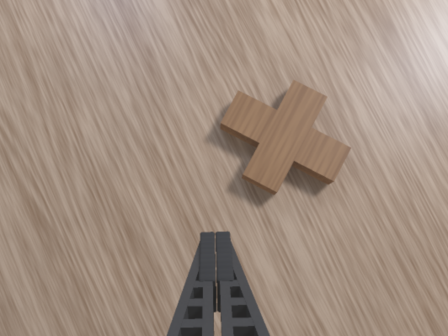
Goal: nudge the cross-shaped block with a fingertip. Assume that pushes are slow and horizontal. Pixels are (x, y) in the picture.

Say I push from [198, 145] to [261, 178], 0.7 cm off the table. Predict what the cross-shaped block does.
It slides, and turns counterclockwise by about 25° (seen from above).
